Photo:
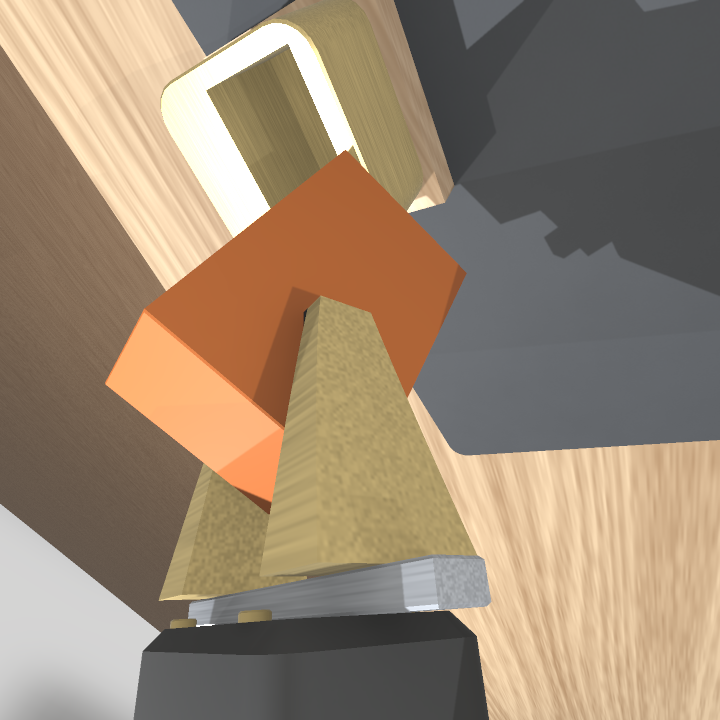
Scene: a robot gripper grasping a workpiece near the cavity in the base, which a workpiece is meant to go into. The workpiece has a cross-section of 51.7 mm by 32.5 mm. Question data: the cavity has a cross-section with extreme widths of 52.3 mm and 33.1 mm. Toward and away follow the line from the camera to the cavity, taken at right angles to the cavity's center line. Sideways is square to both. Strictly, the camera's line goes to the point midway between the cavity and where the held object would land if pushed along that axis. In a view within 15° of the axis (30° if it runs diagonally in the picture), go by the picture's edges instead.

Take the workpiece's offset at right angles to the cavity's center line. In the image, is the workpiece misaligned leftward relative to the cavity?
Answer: No

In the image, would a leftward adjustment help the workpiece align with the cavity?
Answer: Yes

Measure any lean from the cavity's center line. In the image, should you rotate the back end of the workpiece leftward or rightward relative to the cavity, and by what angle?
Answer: Rightward, 2°

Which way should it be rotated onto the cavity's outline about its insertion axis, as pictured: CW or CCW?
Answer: CW

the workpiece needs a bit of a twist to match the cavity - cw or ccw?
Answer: cw

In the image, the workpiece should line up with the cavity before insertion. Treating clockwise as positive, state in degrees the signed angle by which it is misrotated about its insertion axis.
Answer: -27°
